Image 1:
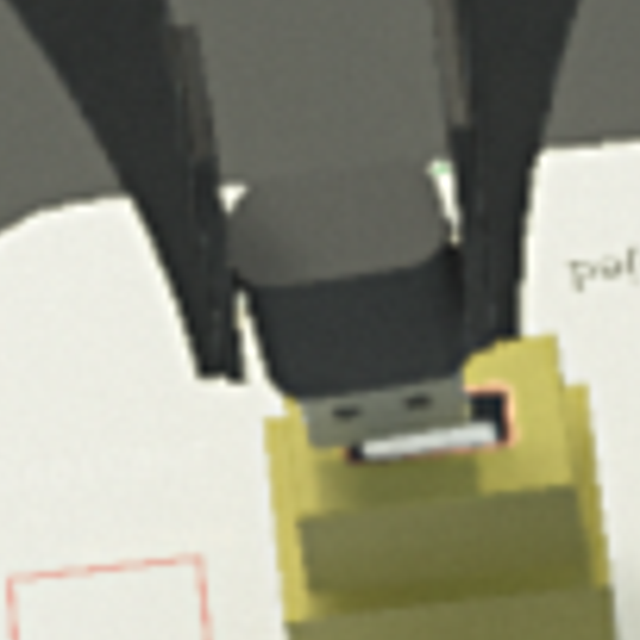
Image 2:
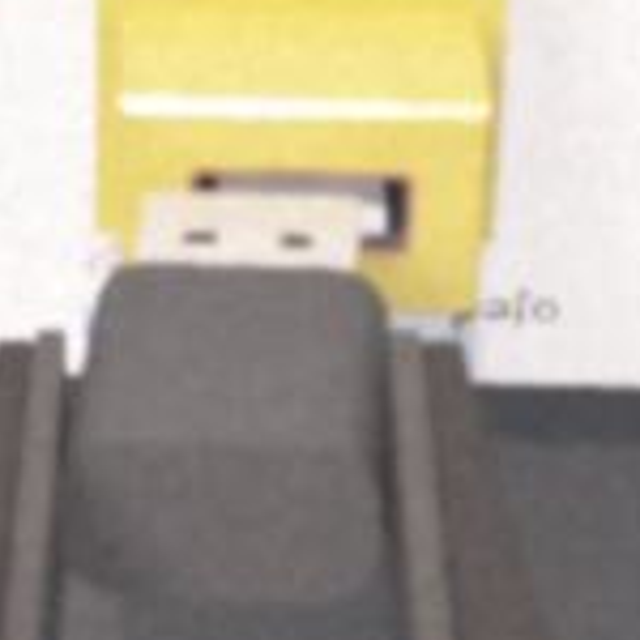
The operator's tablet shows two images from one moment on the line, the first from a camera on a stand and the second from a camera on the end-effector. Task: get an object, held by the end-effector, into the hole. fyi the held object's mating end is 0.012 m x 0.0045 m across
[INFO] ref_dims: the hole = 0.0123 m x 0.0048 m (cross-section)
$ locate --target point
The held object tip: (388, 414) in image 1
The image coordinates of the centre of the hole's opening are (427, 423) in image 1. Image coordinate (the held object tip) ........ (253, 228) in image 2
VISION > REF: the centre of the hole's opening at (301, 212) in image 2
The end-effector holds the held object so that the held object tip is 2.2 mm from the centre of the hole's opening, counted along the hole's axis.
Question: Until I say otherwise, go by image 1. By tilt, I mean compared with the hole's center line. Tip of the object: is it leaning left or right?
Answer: Right.
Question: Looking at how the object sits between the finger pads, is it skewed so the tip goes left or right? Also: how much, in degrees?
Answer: 3.6° right
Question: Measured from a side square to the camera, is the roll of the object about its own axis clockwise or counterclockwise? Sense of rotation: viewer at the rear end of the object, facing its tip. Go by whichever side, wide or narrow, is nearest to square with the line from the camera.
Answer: clockwise
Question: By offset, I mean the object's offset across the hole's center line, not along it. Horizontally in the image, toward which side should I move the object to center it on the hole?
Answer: The right.
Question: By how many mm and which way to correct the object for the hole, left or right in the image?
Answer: 2.8 mm right
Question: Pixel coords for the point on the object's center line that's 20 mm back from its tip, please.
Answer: (354, 291)
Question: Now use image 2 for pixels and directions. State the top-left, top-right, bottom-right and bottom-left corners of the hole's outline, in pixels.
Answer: (195, 173), (410, 177), (407, 251), (193, 246)
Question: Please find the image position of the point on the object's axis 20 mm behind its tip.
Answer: (231, 408)
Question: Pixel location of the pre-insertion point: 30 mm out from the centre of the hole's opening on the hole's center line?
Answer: (314, 495)
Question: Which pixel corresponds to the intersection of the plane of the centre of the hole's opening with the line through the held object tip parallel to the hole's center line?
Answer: (253, 210)
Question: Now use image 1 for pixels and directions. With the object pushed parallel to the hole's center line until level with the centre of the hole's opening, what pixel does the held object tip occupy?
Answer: (389, 427)
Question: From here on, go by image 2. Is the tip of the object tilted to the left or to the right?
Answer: The tip is tilted to the right.
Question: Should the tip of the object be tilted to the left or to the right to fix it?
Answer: The tip should be tilted to the left.
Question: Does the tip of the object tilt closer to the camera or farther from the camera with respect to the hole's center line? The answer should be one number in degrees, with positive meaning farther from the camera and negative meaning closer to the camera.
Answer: +0.4
